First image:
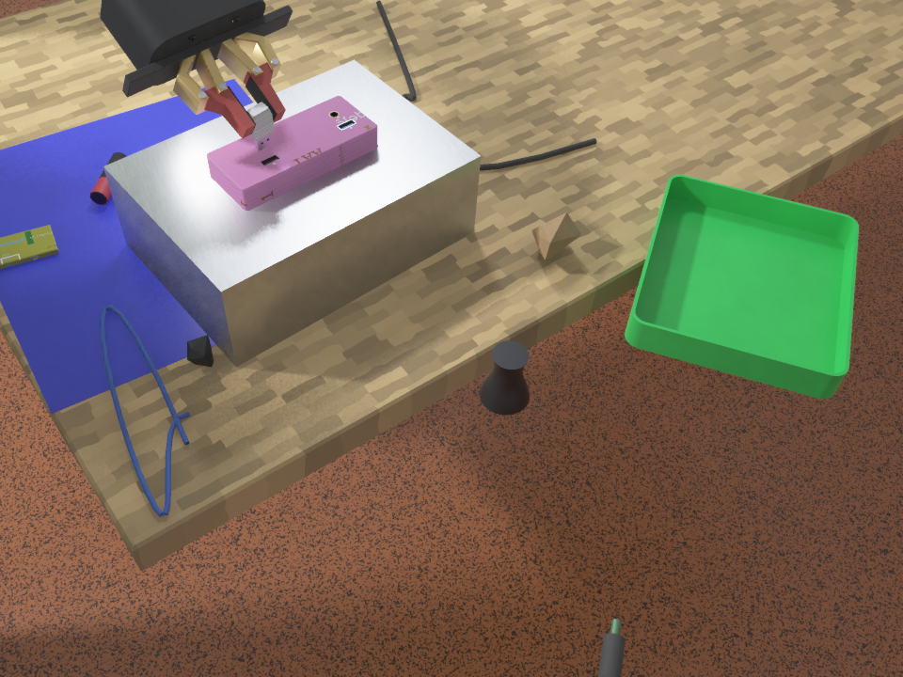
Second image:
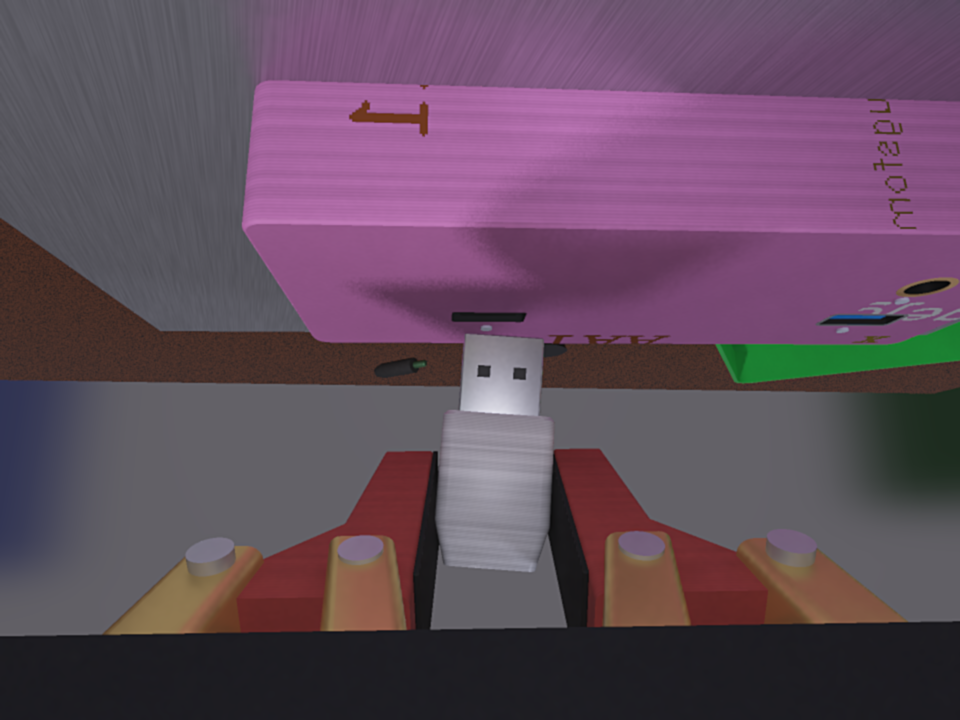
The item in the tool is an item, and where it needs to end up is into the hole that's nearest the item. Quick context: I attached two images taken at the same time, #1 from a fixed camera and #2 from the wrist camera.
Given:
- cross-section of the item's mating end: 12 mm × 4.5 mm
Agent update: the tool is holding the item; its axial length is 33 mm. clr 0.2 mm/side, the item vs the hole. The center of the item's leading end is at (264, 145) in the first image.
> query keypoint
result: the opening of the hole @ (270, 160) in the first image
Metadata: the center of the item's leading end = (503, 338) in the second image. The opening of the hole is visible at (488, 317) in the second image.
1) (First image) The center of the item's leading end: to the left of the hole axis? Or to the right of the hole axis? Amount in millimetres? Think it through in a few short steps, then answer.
Tip at (264, 145), hole at (270, 160)
Gap along the axis ≈ 6.3 mm
Pushed straight in, it lands at (265, 153)
Its miss has a component of 4.1 px to the left
Scale that way ≈ 1.47 px/mm
Offset = 4.1 / 1.47 = 2.8 mm
So: left, 2.8 mm
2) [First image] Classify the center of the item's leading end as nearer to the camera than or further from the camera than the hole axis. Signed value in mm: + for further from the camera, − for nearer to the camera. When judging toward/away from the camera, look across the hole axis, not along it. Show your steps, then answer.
The first image: tip at (264, 145), hole at (270, 160)
The second image: tip at (503, 338), hole at (488, 317)
Let g be the gap along the axis, d the offset away from the first image's camera, and s the offset to the right in the first image
s ≈ -2.8 mm
In the first image it looks 10.1 mm out along the axis: 0.78 g + 0.63 d = 10.1
In the second image it looks 3.3 mm out along the axis: 0.94 g - 0.27 d + 0.18 s = 3.3
Solving: g = 6.4 mm, d = 8.1 mm
So: 8.1
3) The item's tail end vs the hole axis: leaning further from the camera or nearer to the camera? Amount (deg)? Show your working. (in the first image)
Tip at (264, 145)
30 mm back along its center line: (258, 112)
If it were straight, that would be at (259, 109)
The difference has a component of 3.0 px nearer to the camera
At about 0.91 px/mm, that's 3.0 / 0.91 = 3.3 mm
Its tail end leans asin(3.3 / 30) = 6° that way, so its tip points further from the camera
So: nearer, 6°
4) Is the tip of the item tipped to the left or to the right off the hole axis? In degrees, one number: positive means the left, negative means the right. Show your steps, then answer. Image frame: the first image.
Tip at (264, 145)
30 mm back along its center line: (258, 112)
If it were straight, that would be at (259, 109)
The difference has a component of 1.5 px to the left
At about 1.53 px/mm, that's 1.5 / 1.53 = 1.0 mm
Its tail end leans asin(1.0 / 30) = 2° that way, so its tip points to the right
So: -2
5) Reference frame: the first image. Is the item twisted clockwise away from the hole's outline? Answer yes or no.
No
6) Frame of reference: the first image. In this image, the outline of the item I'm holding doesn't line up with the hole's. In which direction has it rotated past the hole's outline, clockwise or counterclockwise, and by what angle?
Counterclockwise, 4°.
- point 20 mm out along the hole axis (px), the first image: (267, 136)
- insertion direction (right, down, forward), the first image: [-0.05, 0.65, 0.76]
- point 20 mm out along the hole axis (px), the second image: (490, 435)
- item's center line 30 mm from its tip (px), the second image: (490, 541)
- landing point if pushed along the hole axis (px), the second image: (502, 299)
